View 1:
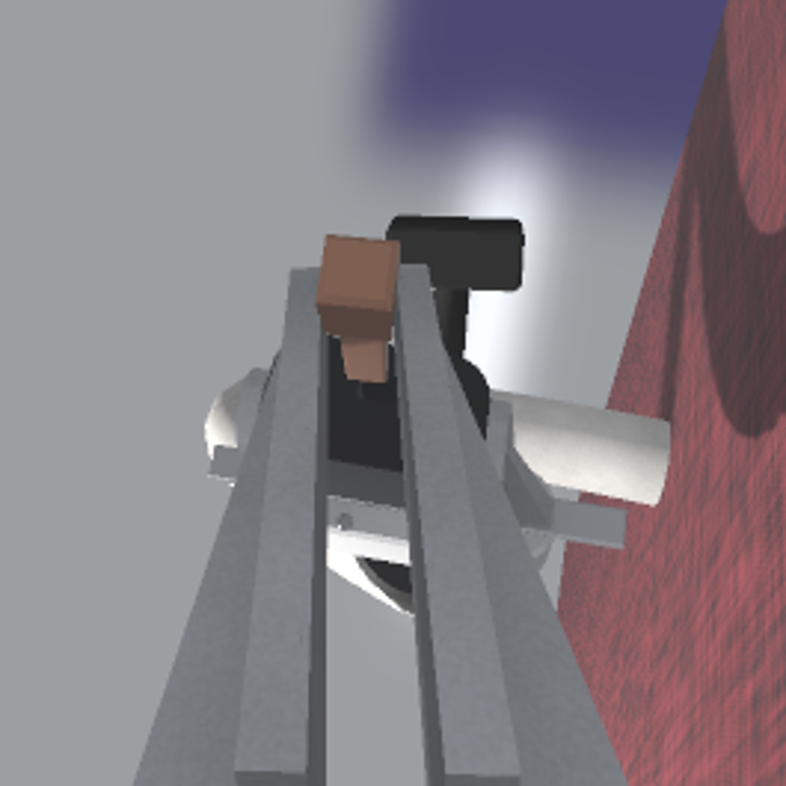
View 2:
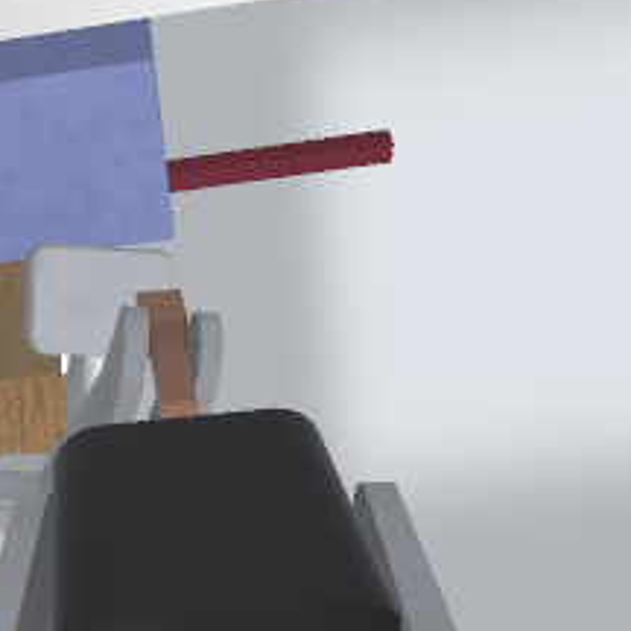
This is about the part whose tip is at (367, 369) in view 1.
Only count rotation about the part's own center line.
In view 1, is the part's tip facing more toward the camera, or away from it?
away

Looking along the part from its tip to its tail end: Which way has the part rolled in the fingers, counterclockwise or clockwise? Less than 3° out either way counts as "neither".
counterclockwise

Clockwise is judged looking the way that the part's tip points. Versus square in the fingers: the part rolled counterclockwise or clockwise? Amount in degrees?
clockwise, 9°

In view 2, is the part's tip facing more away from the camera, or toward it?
toward
